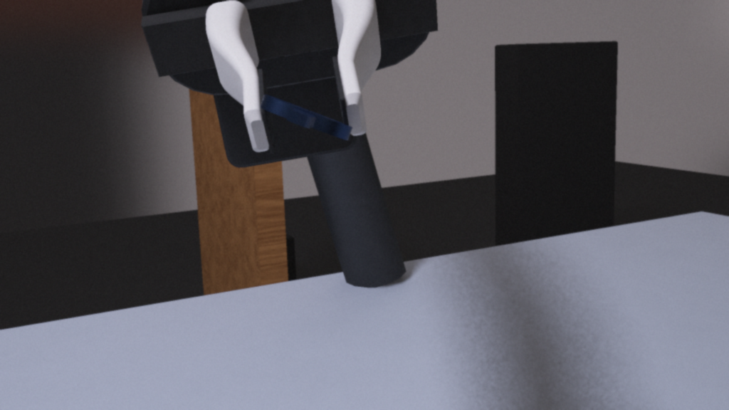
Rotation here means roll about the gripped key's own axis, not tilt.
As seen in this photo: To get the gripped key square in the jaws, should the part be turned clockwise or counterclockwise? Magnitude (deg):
Counterclockwise, 30°

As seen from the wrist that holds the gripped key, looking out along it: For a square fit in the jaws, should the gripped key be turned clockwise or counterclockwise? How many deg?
Clockwise, 30°

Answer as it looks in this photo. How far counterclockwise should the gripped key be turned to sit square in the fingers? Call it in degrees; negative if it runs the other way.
30
